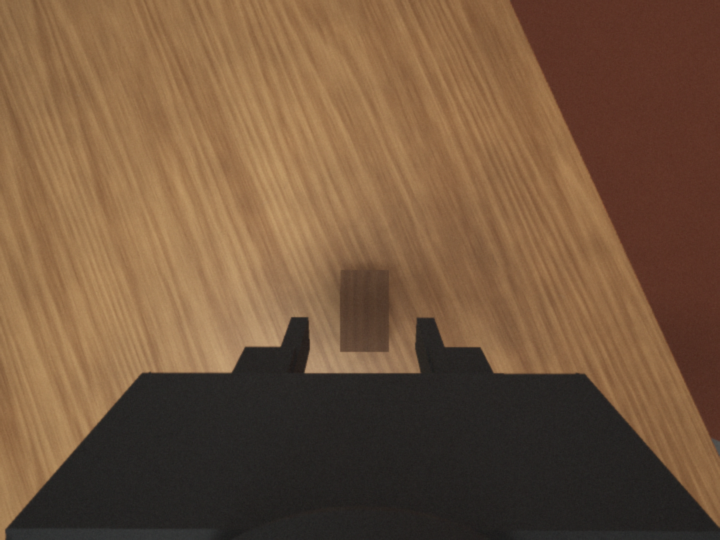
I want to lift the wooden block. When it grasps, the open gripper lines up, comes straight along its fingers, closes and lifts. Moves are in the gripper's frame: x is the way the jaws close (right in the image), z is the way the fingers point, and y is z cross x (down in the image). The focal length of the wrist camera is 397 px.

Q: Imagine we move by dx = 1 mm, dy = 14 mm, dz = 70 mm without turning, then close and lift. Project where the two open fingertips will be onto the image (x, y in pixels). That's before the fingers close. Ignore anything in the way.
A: (327, 294) and (401, 294)

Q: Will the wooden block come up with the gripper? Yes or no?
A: Yes
